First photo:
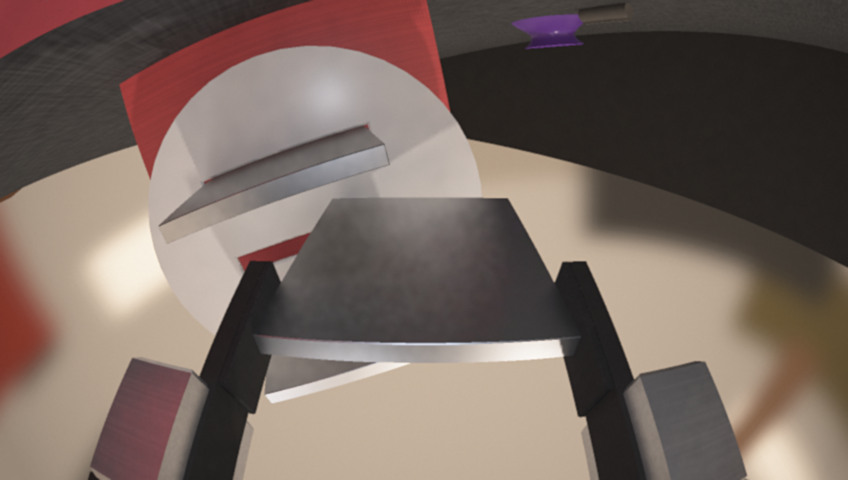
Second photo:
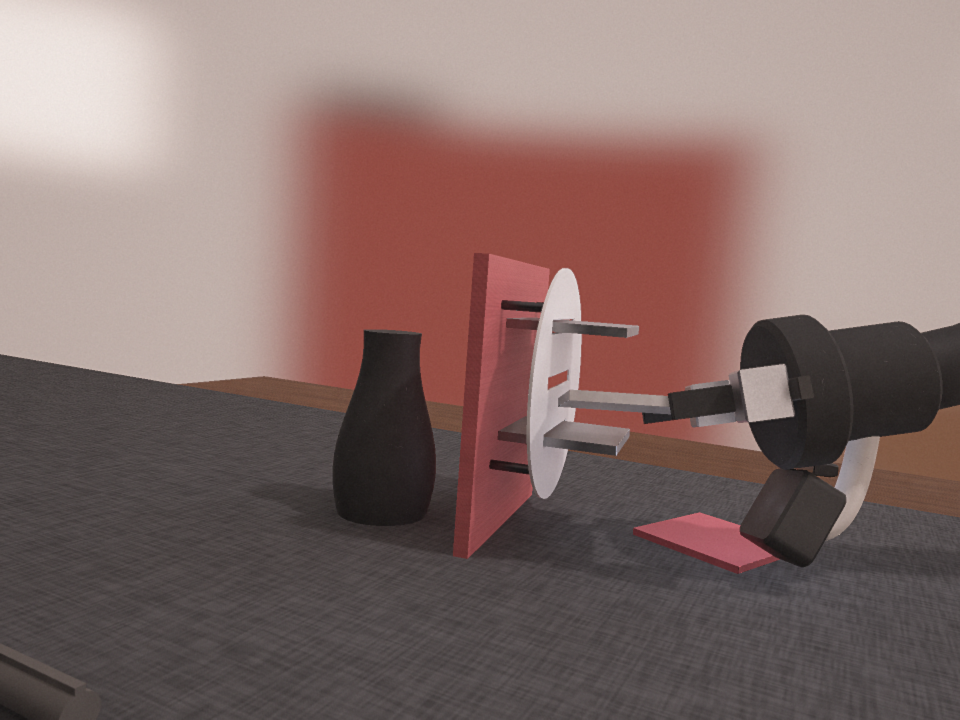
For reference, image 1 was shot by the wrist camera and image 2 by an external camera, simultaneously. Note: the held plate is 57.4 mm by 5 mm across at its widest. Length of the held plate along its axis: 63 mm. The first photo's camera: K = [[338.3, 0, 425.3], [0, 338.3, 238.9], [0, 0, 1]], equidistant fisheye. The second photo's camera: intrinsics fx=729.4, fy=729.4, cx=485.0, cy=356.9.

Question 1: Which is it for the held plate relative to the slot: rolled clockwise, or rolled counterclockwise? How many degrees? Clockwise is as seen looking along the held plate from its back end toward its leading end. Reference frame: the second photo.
12° clockwise
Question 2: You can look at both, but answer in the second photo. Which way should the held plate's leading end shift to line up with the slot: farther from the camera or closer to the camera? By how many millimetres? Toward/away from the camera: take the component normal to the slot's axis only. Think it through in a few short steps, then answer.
The second photo: leading end at [563, 398], slot at [559, 379]
The first photo: leading end at [420, 204], slot at [313, 241]
Let g be the gap along the axis, d the offset away from the second photo's camera, and s the offset downward in the second photo
s ≈ 9.9 mm
In the second photo it looks 2.7 mm out along the axis: 0.98 g + 0.19 d = 2.7
In the first photo it looks 33.0 mm across the axis (right is positive): -0.96 d - 0.28 s = 33.0
Solving: g = 10.0 mm, d = -37.3 mm
Final answer: 37.3 mm farther
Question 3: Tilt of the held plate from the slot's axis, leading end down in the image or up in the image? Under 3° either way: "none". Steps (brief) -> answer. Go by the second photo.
Leading end at [563, 398]
50 mm back along its center line: [662, 405]
If it were straight, that would be at [665, 410]
The difference has a component of 4.2 px up in the image
At about 2.04 px/mm, that's 4.2 / 2.04 = 2.1 mm
Its back end leans asin(2.1 / 50) = 2° that way, so its leading end points down in the image
Final answer: none
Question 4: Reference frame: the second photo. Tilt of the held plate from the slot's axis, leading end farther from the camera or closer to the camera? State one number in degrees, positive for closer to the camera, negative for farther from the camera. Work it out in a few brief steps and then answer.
If it were straight, the held plate would be seen about 79° from end-on
It's seen about 95° from end-on
Its back end leans 95 - 79 = 16° farther from the camera, so its leading end points closer to the camera
Final answer: 16
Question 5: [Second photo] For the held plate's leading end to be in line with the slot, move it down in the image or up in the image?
up
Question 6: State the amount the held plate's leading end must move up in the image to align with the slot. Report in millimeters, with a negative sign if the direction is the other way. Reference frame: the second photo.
9.9
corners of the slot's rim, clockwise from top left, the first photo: [236, 258], [390, 207], [394, 224], [244, 273]
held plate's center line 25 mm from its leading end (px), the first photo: [418, 242]
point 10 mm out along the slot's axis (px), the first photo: [312, 254]
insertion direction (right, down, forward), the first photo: [-0.27, -0.41, 0.87]
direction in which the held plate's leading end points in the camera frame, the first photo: [0.00, -0.48, 0.88]
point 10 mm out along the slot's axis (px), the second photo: [577, 381]
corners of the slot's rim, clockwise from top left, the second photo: [548, 378], [570, 369], [569, 380], [547, 391]
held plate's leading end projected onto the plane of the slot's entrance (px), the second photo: [543, 396]
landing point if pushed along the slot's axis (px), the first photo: [412, 195]
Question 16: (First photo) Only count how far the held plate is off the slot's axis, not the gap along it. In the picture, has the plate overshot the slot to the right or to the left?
It has overshot to the right.
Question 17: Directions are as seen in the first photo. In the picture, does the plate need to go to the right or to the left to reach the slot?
It needs to go to the left.
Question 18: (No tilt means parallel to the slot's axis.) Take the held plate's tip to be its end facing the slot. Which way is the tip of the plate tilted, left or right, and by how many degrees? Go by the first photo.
Right, 16 degrees
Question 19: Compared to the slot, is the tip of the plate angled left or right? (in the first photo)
Right.
